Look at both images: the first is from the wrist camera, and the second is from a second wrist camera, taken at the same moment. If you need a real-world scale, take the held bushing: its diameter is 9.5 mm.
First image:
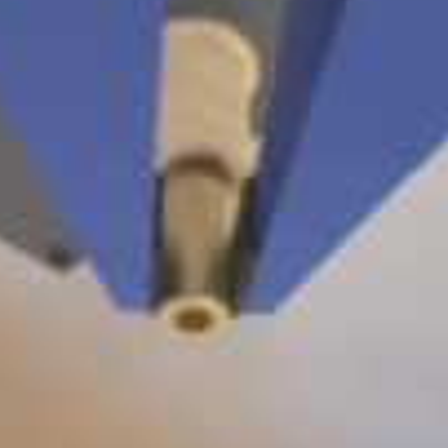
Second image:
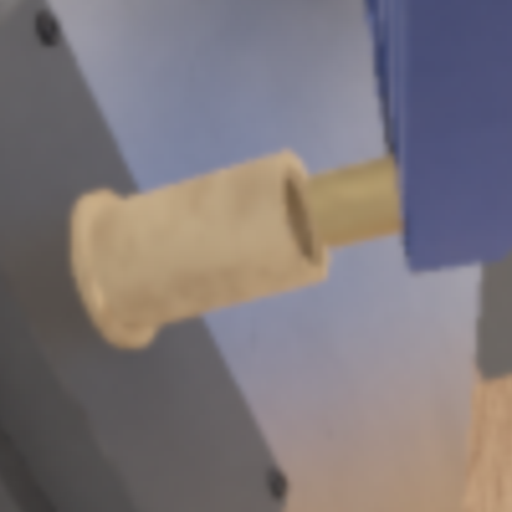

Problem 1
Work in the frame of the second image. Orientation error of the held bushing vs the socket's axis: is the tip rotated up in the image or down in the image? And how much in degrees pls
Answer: up, 2°

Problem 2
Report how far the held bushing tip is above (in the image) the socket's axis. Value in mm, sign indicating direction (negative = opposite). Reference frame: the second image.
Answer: 0.0

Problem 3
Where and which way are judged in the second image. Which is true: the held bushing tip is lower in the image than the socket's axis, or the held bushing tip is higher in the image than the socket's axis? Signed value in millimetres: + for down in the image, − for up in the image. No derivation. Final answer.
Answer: 0.0

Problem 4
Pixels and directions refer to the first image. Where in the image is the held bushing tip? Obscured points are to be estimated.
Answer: [196, 197]

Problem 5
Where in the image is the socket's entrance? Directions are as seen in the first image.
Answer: [196, 184]

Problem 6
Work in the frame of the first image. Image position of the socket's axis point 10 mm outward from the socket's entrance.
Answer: [197, 234]

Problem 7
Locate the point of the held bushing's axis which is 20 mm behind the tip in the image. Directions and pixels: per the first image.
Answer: [193, 303]

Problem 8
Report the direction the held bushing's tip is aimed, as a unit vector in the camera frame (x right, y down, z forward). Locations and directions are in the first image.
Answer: [0.03, -0.84, 0.54]

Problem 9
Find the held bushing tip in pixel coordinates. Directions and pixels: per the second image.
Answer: [323, 211]

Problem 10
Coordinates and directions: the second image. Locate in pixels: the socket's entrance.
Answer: [304, 216]

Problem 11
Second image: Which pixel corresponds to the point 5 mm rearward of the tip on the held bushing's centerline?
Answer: [362, 201]

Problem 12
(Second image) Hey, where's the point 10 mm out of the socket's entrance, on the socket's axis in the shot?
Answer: [380, 195]

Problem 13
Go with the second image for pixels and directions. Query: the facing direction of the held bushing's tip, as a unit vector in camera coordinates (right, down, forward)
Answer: [-0.95, 0.20, 0.24]

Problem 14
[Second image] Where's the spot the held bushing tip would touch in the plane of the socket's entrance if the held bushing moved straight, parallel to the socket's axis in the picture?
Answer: [304, 216]

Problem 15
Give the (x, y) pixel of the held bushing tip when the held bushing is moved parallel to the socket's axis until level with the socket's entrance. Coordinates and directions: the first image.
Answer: [196, 184]
